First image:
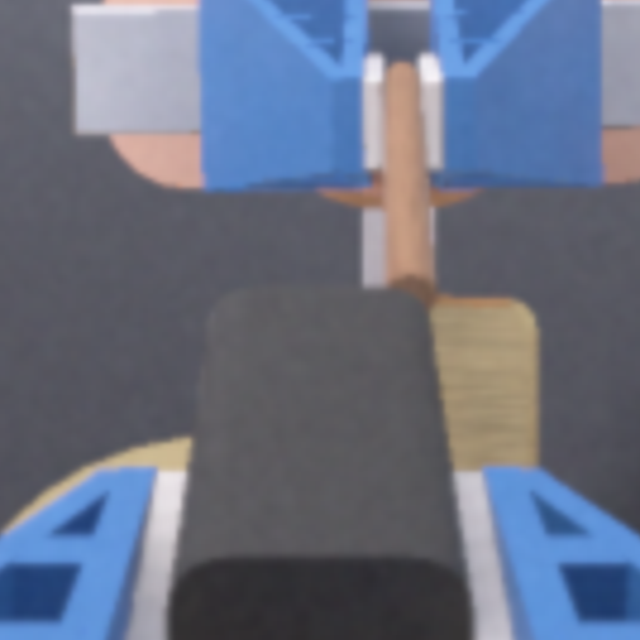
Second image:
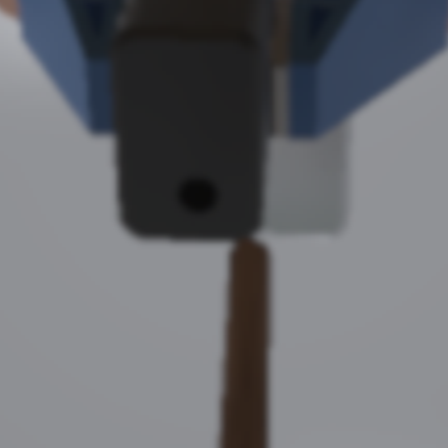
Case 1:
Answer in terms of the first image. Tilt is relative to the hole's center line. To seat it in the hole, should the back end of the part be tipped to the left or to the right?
left
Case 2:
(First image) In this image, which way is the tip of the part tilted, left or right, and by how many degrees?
Left, 2 degrees
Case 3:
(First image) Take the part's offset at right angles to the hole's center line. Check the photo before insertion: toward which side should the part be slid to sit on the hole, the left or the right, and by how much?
The left, 6.3 mm
